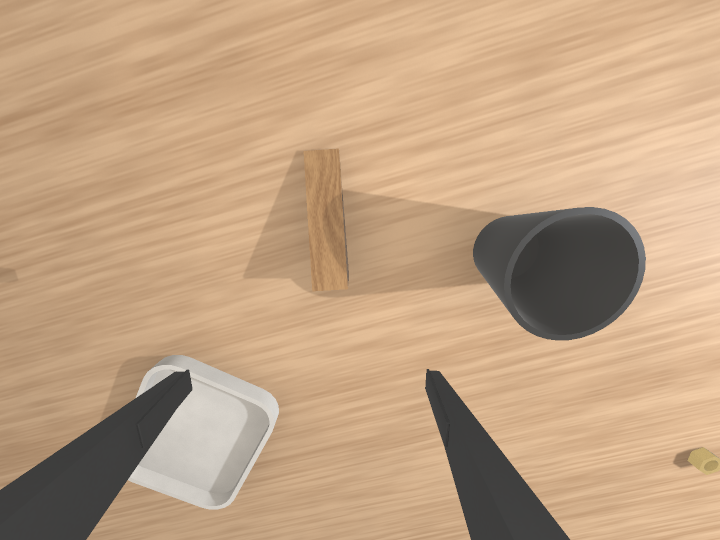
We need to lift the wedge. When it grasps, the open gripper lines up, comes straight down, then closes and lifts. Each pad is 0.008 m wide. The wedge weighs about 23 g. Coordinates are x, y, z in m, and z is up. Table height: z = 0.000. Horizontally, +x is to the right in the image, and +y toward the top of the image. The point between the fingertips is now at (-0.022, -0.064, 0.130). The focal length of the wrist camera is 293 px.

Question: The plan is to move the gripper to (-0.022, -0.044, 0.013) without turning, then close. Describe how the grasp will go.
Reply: It's held firmly, and lifts cleanly.

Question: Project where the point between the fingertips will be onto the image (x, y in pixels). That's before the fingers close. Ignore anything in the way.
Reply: (334, 254)

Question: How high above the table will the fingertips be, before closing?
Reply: 0.013 m
